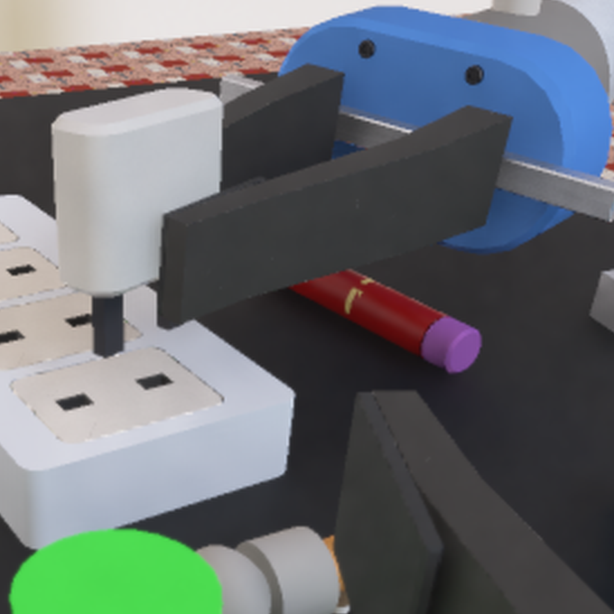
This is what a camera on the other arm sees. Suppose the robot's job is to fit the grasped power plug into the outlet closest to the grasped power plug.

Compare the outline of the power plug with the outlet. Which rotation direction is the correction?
Clockwise
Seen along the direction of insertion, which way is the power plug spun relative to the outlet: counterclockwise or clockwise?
It's spun counterclockwise.
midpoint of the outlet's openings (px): (115, 391)
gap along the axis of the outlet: 11.0 mm
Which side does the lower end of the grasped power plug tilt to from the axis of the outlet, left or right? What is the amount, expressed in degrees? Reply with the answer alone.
1 degree right
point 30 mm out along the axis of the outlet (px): (115, 274)
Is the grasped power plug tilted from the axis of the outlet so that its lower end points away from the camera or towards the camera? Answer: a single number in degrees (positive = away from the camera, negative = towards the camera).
-3
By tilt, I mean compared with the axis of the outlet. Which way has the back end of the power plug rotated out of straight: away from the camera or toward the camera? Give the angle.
Away from the camera, 3°
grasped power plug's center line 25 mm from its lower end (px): (140, 237)
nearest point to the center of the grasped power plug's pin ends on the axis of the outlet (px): (115, 350)
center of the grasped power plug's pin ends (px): (140, 339)
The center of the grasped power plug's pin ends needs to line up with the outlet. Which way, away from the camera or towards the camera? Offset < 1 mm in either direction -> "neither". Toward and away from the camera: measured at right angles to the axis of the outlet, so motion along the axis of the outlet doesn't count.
towards
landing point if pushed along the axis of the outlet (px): (139, 380)
